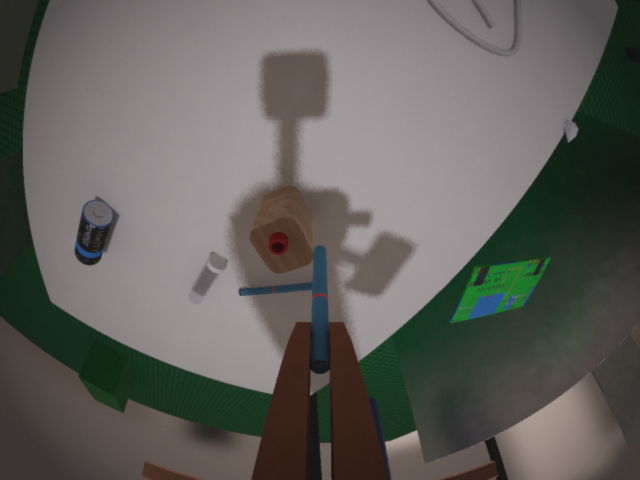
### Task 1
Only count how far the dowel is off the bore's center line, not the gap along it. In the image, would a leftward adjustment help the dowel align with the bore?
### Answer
Yes

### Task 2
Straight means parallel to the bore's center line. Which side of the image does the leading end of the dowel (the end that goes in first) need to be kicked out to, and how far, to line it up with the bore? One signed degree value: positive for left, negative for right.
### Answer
3°

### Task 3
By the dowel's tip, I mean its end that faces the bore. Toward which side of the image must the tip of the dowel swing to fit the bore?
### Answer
Left

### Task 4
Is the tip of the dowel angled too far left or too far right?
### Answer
Too far right
